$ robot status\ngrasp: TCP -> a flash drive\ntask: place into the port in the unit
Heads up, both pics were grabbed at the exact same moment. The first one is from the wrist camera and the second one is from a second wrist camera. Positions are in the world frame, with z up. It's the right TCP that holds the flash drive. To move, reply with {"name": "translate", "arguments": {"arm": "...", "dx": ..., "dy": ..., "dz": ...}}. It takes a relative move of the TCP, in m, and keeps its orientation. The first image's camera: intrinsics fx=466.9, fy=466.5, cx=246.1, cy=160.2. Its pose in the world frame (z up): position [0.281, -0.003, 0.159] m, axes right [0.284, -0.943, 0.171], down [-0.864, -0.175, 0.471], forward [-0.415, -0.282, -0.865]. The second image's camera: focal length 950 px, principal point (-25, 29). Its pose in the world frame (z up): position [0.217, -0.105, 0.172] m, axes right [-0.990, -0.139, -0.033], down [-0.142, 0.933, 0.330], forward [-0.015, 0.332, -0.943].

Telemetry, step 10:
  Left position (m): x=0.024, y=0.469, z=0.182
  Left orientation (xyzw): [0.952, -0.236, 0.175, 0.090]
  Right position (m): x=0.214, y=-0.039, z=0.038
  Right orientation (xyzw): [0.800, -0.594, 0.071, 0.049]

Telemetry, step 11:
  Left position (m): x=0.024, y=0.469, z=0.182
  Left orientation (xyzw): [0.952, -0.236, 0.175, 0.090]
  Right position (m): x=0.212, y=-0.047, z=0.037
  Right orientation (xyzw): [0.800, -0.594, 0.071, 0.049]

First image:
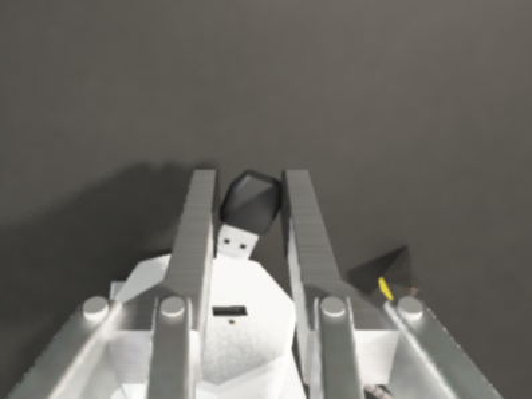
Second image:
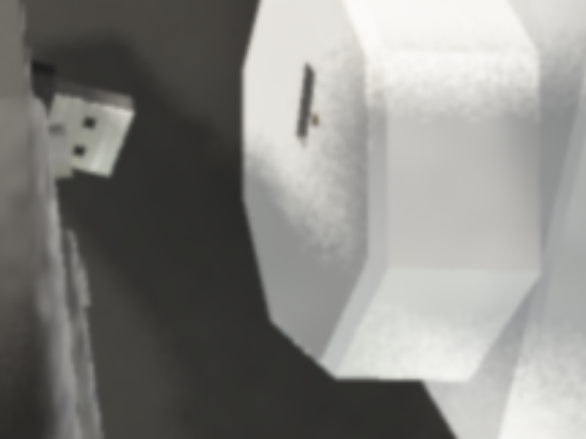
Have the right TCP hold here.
{"name": "translate", "arguments": {"arm": "right", "dx": 0.000, "dy": 0.000, "dz": 0.000}}
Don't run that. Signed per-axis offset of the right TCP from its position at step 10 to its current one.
x=-0.002, y=-0.008, z=-0.001
